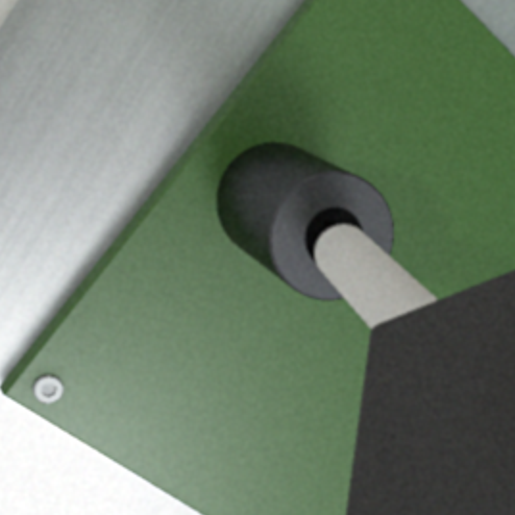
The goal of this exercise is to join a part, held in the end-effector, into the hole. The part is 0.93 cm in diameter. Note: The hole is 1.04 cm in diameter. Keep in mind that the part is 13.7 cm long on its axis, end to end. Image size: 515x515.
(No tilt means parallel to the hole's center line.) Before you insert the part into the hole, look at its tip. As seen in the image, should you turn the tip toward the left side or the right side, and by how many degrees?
The left side, 8 degrees
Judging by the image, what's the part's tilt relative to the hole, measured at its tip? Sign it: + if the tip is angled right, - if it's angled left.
8°
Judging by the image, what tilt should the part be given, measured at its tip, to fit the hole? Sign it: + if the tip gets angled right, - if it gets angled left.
-8°
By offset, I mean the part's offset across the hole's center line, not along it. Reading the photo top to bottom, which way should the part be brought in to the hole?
Toward the top
